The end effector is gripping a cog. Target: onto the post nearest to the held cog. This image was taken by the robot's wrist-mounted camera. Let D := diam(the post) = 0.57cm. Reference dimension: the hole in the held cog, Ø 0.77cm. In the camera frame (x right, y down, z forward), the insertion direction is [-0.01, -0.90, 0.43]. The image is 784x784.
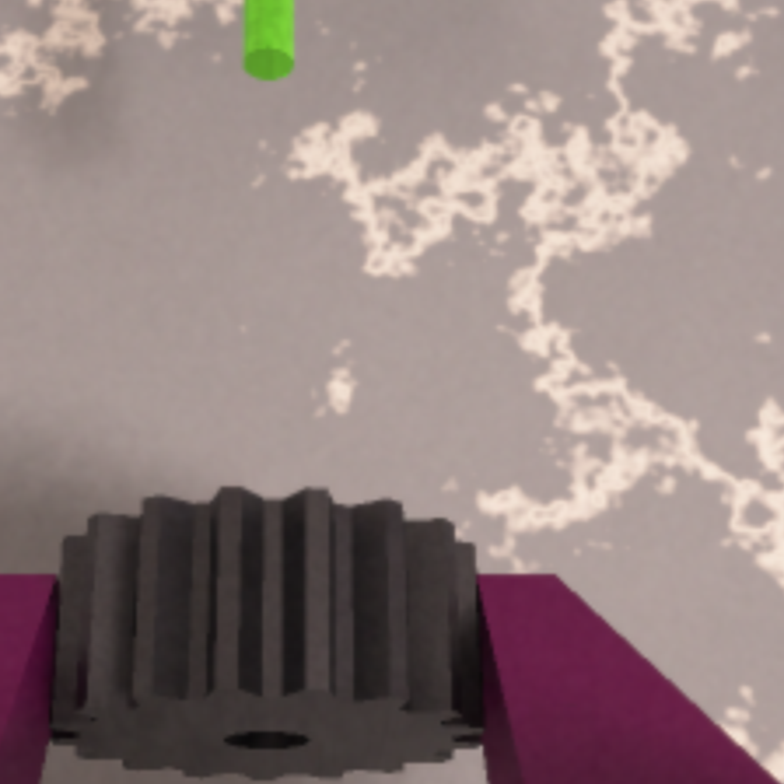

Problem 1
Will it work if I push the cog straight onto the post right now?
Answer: Yes. It's lined up and straight, so push it straight on.
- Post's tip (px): (268, 64)
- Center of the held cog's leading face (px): (269, 560)
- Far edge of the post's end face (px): (268, 80)
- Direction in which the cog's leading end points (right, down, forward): [0.00, -0.90, 0.43]

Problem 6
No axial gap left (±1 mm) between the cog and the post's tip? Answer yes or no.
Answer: No
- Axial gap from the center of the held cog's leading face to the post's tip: 57.3 mm
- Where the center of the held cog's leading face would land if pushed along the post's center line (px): (272, 67)
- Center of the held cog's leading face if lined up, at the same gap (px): (264, 558)
